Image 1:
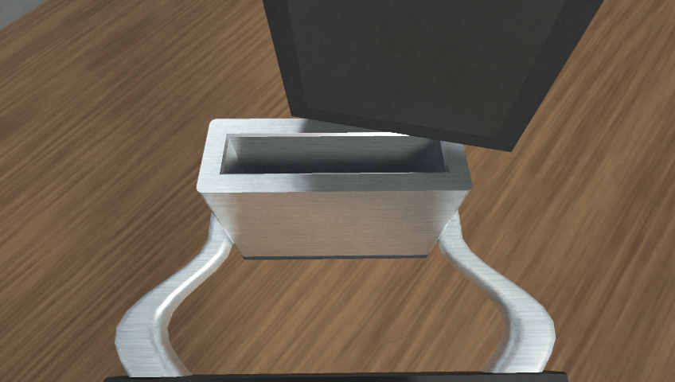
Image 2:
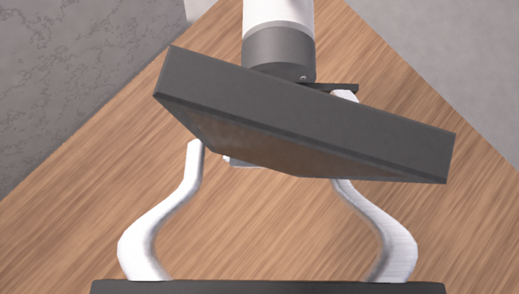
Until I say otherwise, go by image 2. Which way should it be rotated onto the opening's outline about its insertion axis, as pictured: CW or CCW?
CCW
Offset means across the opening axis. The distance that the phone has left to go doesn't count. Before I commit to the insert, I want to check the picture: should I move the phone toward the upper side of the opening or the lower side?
Move it toward the upper side in the picture.
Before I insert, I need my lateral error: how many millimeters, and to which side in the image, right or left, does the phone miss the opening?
16.3 mm, left
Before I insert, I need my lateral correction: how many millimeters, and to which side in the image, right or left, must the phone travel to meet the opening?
16.3 mm, right
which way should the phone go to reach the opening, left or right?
right
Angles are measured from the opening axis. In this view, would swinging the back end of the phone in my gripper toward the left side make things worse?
No
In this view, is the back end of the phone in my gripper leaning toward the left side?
No
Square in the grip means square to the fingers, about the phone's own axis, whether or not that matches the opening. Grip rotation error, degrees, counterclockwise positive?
-16°
